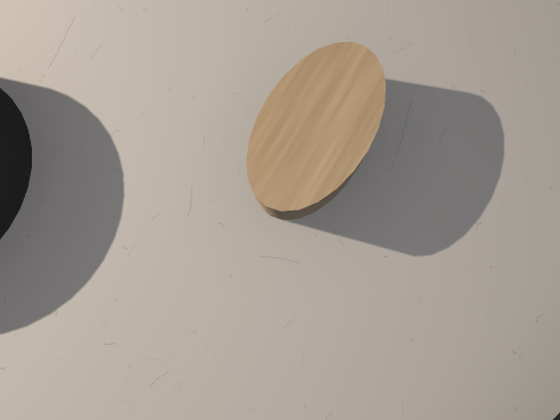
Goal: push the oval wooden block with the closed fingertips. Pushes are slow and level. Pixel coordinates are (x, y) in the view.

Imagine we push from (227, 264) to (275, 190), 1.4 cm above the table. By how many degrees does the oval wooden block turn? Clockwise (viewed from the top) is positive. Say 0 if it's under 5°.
0
